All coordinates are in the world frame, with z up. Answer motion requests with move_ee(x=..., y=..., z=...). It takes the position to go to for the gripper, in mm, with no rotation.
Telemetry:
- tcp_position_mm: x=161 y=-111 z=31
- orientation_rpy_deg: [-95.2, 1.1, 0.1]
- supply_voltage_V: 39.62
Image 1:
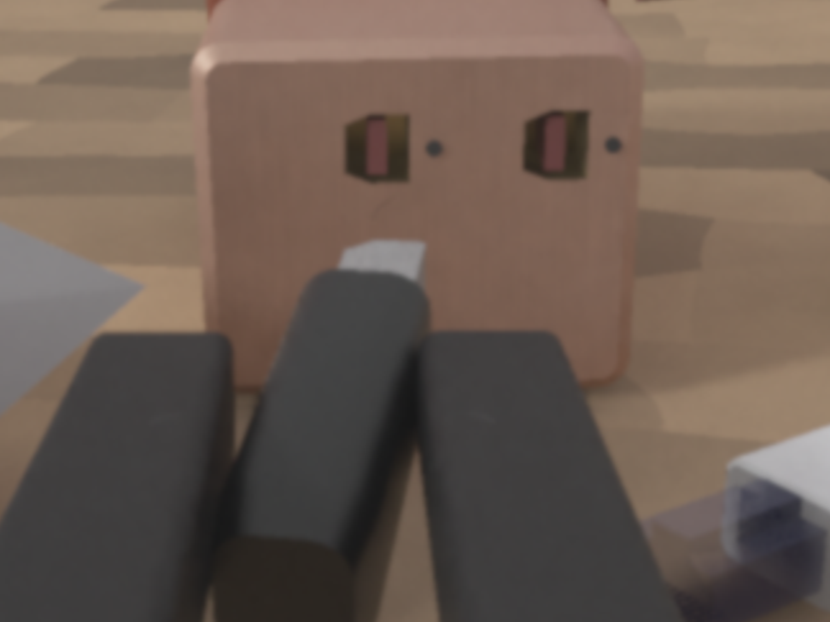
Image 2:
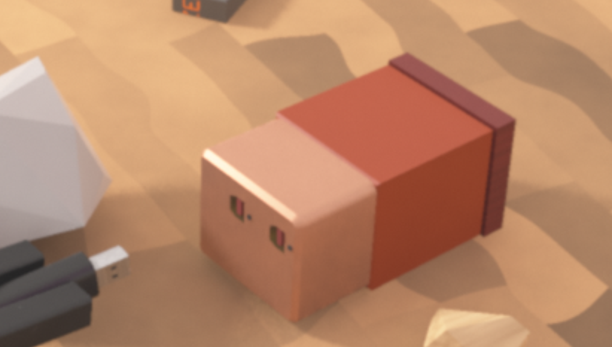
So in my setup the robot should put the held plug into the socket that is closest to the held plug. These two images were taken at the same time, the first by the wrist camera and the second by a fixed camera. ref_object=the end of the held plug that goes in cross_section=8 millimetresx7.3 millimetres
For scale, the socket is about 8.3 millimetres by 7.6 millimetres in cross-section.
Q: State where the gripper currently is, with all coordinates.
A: x=161 y=-111 z=31
